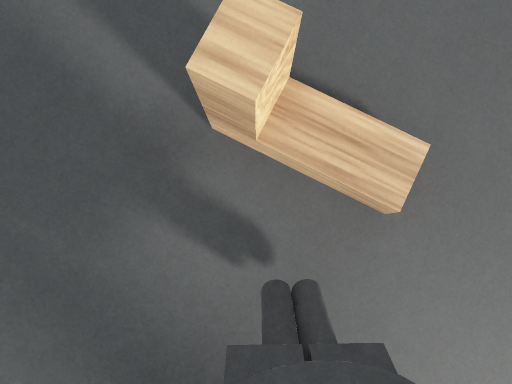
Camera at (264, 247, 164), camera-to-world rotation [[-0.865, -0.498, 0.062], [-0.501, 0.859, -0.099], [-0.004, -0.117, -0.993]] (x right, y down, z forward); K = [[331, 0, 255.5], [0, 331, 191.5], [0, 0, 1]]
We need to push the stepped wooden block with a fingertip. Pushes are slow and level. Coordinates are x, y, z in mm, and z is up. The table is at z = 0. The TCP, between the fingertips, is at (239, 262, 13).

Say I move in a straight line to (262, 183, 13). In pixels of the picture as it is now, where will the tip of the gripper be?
(329, 116)

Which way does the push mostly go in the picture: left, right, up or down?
up

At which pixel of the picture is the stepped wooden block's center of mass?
(290, 113)

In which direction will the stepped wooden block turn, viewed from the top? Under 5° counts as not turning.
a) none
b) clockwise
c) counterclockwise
c

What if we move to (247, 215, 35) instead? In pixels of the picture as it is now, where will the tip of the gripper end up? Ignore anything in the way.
(335, 183)
